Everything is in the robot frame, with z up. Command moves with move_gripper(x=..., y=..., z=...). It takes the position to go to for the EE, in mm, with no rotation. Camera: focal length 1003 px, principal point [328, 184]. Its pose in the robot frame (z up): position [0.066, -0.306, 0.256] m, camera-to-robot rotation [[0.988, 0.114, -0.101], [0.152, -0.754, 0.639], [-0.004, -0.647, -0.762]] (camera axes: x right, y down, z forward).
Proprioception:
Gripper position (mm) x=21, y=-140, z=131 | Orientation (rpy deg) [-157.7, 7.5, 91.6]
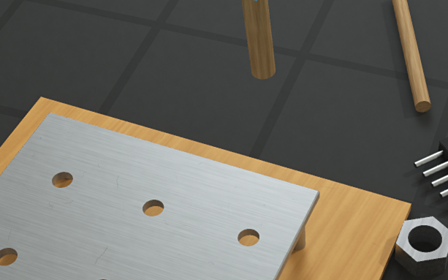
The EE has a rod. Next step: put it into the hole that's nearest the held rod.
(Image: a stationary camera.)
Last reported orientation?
[-157.7, 7.5, 91.6]
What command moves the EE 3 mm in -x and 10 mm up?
move_gripper(x=18, y=-140, z=141)
